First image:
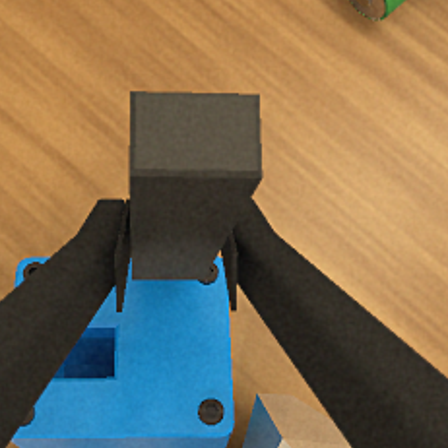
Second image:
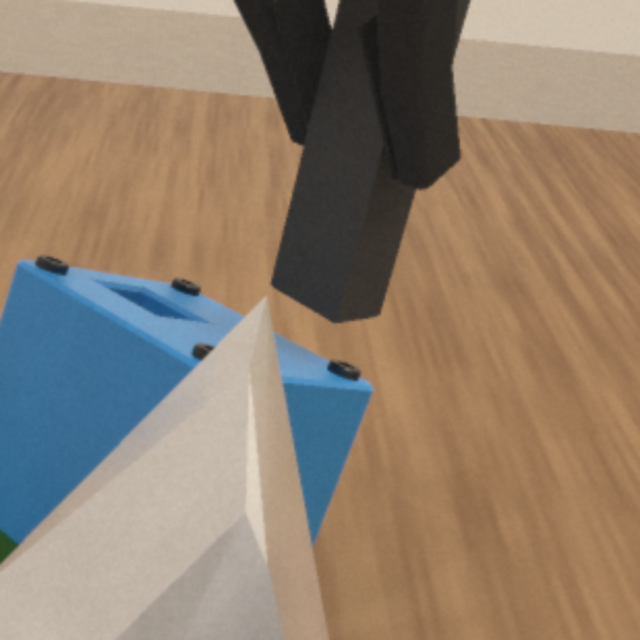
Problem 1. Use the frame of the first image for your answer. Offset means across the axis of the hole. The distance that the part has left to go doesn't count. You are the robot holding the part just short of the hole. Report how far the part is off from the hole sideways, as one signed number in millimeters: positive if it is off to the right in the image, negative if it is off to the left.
+27 mm

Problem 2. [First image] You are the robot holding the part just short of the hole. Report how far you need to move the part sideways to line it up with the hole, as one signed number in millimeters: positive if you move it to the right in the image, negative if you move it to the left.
-27 mm

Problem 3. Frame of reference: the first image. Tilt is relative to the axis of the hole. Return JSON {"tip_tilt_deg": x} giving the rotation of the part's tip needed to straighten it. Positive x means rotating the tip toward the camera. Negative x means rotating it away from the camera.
{"tip_tilt_deg": 13}

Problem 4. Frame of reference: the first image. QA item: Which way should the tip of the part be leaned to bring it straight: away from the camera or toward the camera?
The tip should be leaned 13° toward the camera.

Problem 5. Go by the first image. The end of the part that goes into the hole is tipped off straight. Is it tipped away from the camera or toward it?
away

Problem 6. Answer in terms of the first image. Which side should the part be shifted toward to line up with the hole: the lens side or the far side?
the lens side

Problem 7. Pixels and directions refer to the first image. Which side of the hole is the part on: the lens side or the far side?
the far side
